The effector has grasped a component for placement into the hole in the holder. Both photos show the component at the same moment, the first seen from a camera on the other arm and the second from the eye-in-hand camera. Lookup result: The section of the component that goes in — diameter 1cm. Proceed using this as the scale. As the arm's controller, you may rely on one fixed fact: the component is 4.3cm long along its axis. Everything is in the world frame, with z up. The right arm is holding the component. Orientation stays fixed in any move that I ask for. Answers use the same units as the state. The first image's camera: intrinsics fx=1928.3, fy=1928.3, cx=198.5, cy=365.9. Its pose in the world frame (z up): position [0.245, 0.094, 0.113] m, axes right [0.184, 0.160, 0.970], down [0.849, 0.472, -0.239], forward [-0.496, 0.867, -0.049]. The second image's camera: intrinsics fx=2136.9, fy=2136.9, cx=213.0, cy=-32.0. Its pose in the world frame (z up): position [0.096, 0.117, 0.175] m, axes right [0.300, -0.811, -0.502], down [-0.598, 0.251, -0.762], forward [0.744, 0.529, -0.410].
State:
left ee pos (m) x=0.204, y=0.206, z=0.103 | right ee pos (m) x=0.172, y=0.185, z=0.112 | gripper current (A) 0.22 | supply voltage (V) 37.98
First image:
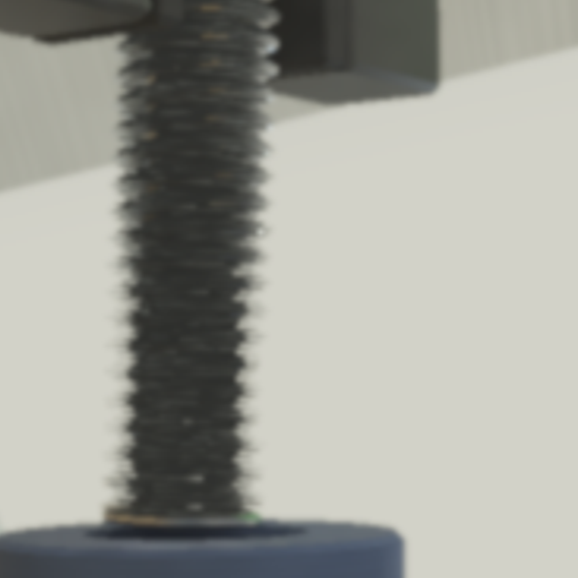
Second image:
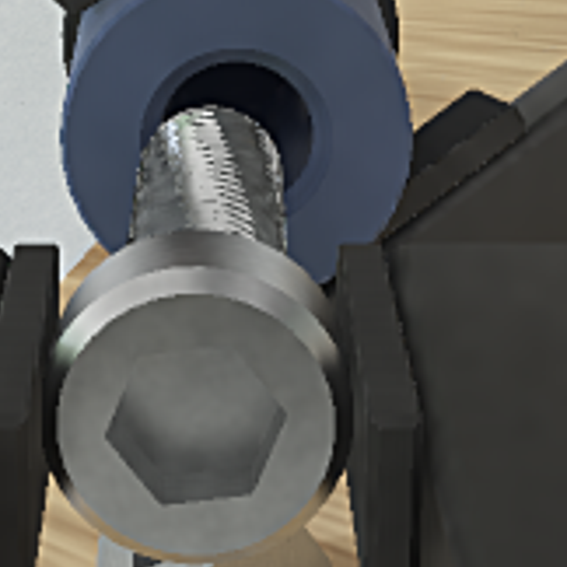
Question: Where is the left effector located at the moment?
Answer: x=0.204, y=0.206, z=0.103
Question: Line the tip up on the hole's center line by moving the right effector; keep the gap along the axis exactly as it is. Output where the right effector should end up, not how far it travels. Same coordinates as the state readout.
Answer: x=0.173, y=0.183, z=0.113
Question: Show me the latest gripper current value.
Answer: 0.22 A
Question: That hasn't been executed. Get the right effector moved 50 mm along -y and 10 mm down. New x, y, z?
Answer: x=0.172, y=0.135, z=0.102
